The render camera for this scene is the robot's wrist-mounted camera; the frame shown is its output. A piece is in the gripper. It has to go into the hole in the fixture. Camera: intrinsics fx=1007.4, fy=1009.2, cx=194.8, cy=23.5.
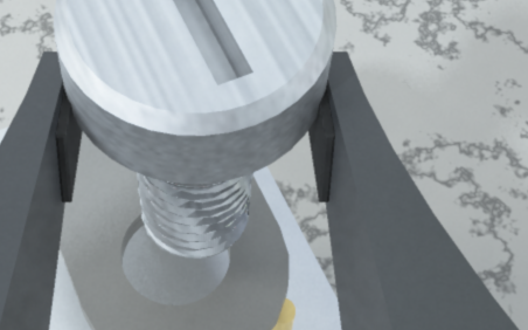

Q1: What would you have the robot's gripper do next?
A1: Move the piece 3.8 mm left and 4.2 mm toward the camera. Then guide it straight in.
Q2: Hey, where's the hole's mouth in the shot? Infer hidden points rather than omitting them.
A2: (175, 252)
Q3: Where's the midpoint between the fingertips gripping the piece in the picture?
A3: (195, 80)
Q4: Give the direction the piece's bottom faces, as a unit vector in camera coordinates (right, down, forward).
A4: [0.00, 0.60, 0.80]
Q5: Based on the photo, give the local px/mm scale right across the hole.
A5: 5.4
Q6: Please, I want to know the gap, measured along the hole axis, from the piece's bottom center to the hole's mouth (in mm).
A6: 8.6
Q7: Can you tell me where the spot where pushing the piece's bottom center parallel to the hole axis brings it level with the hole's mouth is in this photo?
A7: (195, 230)
